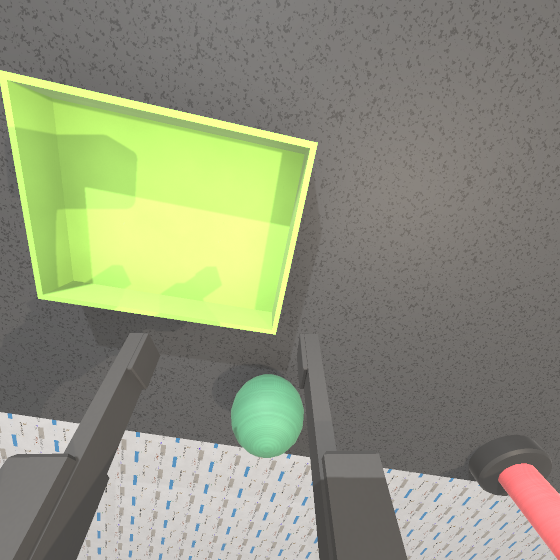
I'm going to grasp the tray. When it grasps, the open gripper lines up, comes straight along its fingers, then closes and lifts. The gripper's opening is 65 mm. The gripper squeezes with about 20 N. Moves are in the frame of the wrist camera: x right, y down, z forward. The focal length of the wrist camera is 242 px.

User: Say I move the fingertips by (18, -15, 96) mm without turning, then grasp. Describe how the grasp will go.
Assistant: It's held firmly, and lifts cleanly.

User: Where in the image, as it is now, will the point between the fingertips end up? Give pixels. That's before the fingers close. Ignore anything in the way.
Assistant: (272, 297)

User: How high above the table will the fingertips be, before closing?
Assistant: 20 mm

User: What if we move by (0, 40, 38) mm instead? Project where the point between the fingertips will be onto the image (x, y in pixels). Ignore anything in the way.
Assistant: (240, 392)

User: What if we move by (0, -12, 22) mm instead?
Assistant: (236, 312)

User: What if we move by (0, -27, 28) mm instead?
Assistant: (238, 283)

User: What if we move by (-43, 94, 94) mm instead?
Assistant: (200, 426)
